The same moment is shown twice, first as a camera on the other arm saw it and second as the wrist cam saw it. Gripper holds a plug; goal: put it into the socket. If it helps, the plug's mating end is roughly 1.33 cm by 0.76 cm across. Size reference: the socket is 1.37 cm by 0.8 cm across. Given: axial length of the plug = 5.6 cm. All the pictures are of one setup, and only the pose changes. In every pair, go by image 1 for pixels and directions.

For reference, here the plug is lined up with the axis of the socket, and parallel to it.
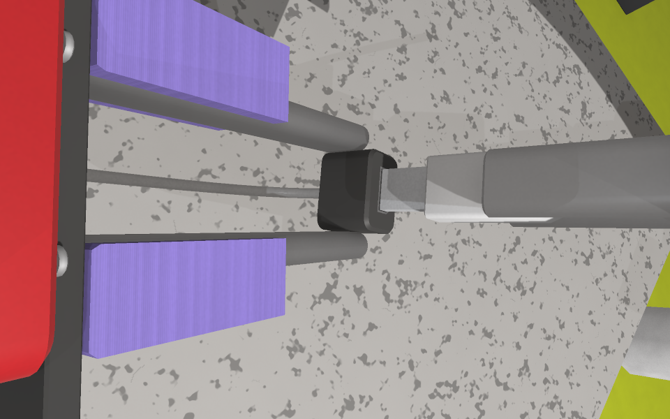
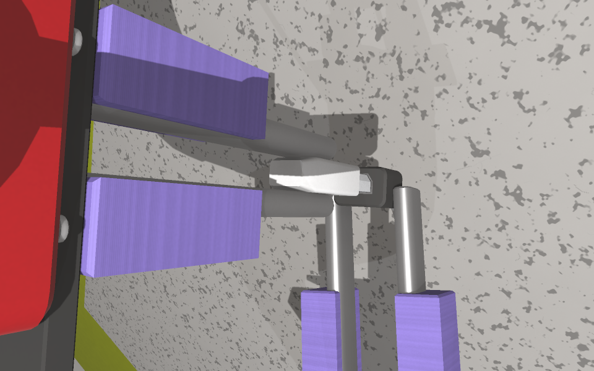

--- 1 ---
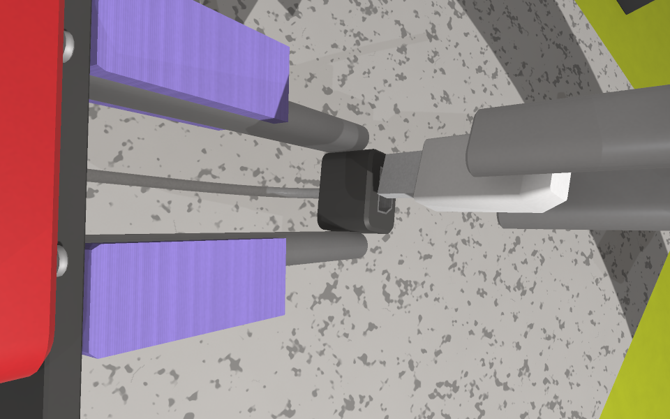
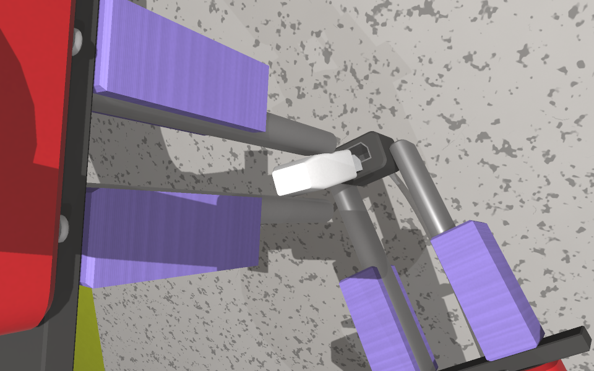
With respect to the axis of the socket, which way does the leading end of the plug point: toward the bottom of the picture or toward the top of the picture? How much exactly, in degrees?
0°

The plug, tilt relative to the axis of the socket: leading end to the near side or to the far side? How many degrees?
13° to the far side

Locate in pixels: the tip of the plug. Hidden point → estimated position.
(388, 177)

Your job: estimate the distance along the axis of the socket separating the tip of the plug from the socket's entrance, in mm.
3.0

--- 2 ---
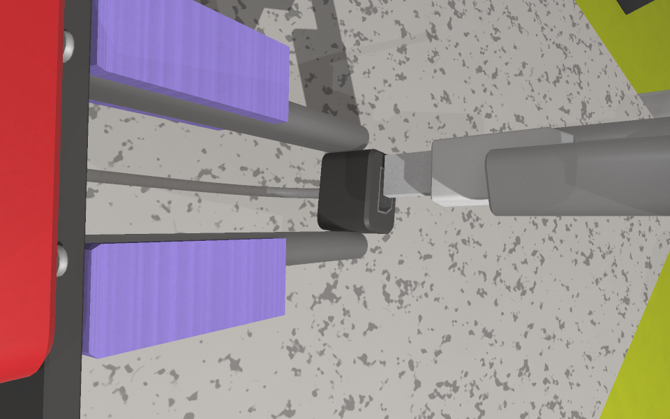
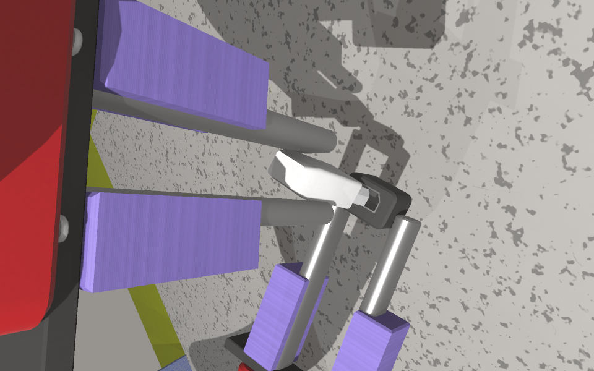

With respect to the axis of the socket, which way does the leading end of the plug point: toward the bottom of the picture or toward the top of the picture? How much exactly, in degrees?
1° down

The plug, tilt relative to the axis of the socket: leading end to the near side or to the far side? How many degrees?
5° to the near side

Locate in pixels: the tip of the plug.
(388, 177)

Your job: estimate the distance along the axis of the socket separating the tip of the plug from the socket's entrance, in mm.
0.6
